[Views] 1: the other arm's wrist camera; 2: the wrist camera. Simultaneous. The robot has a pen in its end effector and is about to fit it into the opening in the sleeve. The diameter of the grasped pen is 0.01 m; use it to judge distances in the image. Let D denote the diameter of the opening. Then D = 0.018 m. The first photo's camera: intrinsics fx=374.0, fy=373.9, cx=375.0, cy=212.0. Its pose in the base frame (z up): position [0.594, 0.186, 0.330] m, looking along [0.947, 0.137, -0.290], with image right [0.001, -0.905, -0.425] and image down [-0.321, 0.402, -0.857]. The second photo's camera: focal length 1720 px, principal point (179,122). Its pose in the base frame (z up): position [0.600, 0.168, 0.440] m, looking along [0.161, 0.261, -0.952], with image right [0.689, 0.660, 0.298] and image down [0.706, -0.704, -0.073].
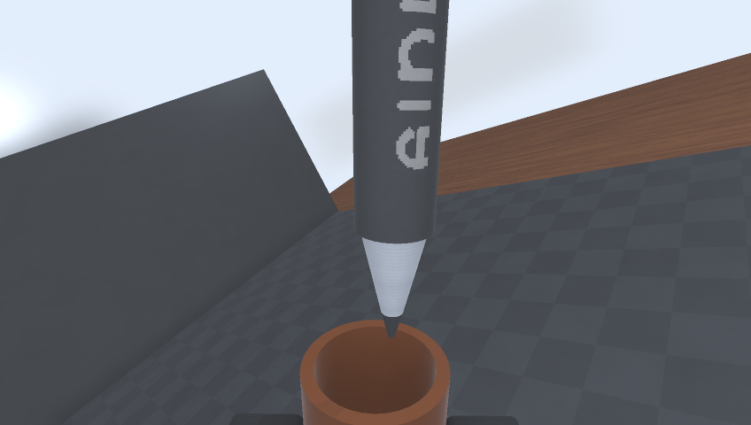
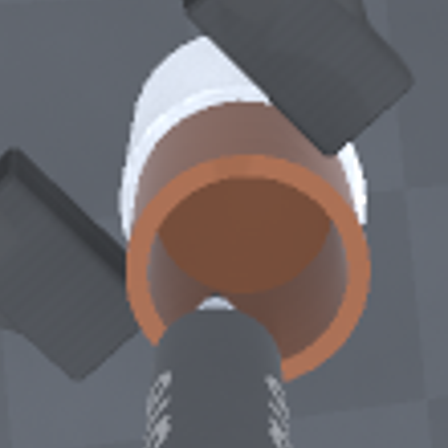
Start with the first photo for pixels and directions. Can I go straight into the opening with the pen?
Yes. It's lined up and straight, so slide it straight in.
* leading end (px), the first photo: (391,335)
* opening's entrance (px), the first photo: (375,363)
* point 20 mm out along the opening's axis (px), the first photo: (376,238)
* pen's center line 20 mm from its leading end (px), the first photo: (395,196)
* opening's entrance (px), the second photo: (247,272)
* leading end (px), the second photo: (215,298)
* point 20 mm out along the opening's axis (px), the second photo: (253,355)
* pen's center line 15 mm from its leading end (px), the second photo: (216,364)
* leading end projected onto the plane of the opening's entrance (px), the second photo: (215,274)
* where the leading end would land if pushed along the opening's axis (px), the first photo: (390,372)
